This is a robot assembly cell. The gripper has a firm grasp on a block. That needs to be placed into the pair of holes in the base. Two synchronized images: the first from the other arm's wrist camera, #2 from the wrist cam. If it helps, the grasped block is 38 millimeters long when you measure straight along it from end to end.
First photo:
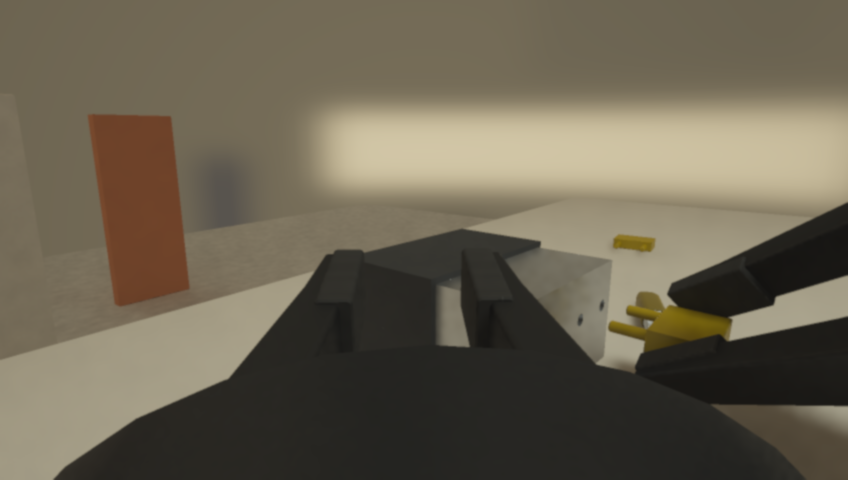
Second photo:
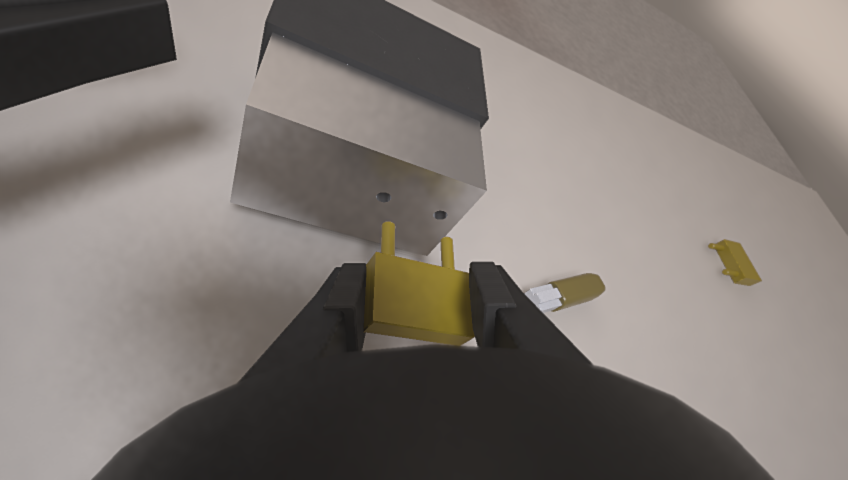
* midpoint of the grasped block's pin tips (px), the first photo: (618, 317)
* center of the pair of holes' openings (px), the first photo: (591, 312)
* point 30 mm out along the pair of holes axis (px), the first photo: (666, 331)
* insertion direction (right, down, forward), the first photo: [-0.76, -0.14, 0.64]
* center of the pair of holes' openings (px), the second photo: (412, 206)
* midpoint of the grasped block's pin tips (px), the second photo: (418, 231)
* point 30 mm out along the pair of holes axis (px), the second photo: (411, 277)
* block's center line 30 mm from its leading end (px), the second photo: (419, 310)
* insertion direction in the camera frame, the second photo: [0.00, -0.84, 0.55]
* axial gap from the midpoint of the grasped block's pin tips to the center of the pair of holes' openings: 10.6 mm
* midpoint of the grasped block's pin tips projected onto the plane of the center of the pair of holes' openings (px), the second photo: (418, 208)
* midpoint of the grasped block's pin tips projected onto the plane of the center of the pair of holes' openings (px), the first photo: (593, 311)
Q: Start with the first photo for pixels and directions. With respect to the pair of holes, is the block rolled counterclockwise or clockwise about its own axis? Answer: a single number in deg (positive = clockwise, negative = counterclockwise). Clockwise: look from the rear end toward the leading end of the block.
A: 0
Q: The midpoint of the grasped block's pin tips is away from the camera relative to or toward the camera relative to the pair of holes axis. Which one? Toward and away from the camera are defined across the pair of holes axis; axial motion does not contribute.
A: away
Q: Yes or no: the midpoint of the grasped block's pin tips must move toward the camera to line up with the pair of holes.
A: yes
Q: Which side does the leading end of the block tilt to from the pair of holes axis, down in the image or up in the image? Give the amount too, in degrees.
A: up, 1 deg
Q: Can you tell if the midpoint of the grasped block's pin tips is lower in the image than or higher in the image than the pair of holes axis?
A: higher
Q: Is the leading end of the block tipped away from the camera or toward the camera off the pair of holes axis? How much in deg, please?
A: toward, 3 deg
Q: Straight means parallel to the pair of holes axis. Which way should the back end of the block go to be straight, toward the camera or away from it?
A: Toward the camera, by 3°.
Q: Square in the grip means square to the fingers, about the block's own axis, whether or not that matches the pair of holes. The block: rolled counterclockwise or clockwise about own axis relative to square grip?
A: clockwise
